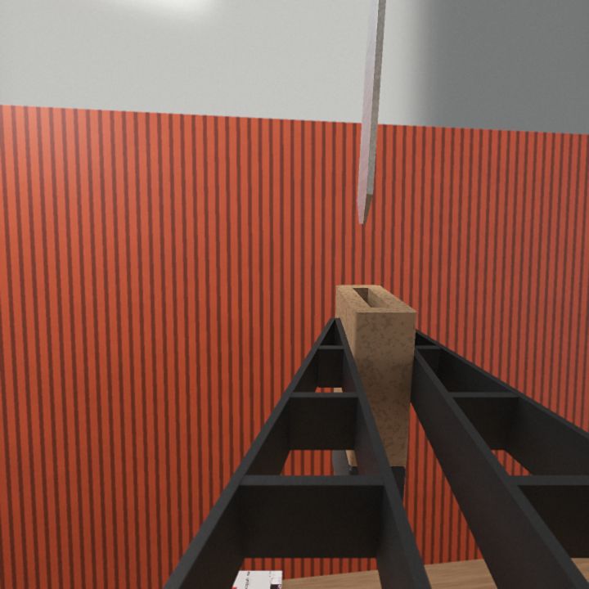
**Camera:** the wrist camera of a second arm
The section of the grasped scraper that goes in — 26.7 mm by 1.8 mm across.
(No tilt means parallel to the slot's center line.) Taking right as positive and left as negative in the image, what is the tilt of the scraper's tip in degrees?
-2°
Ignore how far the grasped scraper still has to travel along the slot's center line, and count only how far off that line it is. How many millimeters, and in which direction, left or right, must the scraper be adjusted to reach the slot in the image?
3.0 mm, right
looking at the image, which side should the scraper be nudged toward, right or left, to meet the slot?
right
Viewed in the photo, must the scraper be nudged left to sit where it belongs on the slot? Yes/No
No
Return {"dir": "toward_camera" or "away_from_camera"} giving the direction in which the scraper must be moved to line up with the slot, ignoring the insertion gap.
{"dir": "toward_camera"}
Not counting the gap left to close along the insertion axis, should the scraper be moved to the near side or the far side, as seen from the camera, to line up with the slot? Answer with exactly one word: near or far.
near
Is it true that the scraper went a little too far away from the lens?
Yes
